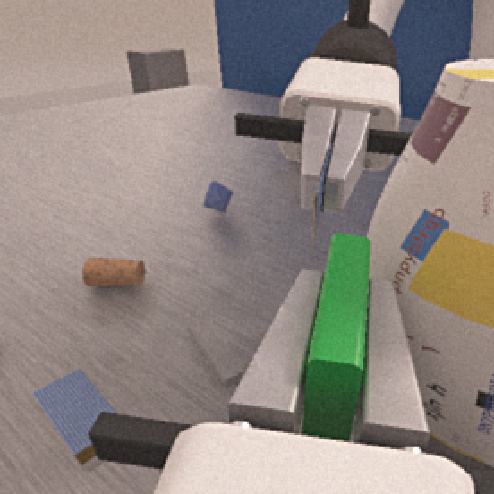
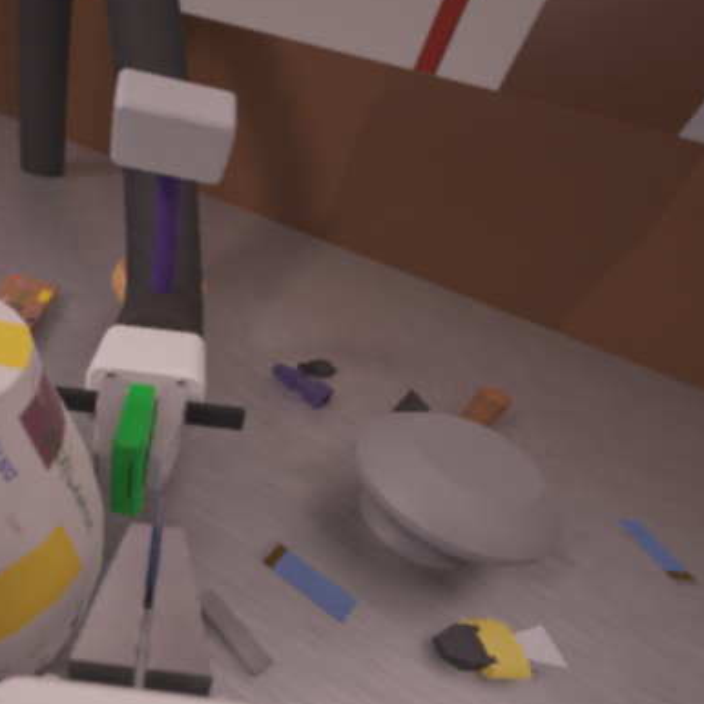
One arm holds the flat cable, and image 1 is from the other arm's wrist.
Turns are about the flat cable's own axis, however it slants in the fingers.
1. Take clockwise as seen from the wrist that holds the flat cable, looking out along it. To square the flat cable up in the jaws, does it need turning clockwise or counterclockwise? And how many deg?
1 degree counterclockwise
